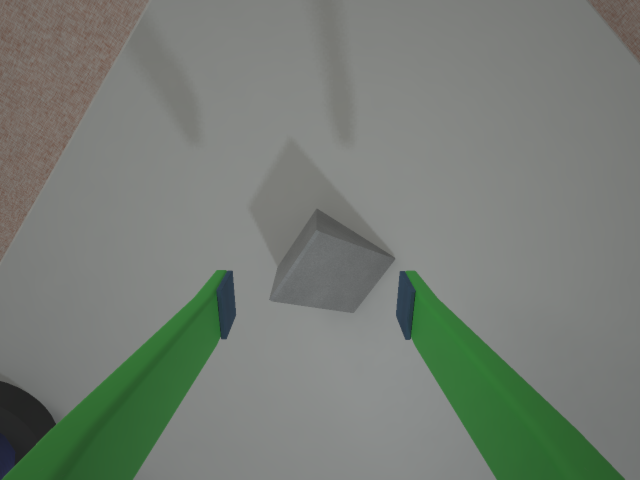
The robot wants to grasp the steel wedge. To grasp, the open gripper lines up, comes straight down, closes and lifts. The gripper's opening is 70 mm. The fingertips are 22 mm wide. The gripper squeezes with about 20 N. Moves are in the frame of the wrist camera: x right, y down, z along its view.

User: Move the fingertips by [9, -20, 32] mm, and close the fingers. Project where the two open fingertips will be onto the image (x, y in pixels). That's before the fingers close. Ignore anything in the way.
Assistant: [267, 244] and [401, 245]

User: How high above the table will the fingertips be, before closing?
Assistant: 33 mm

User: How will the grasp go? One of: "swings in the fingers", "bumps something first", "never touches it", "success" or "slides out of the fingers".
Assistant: slides out of the fingers
